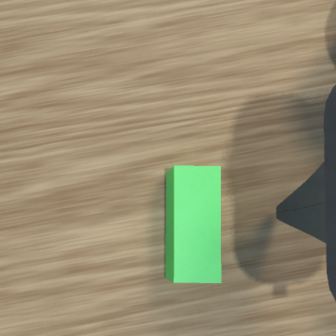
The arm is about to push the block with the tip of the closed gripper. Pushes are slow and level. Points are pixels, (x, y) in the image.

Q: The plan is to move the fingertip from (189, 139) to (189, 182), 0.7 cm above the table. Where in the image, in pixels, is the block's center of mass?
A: (192, 224)

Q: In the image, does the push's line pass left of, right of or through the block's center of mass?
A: Through it

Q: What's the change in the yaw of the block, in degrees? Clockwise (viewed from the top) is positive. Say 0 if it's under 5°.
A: 0
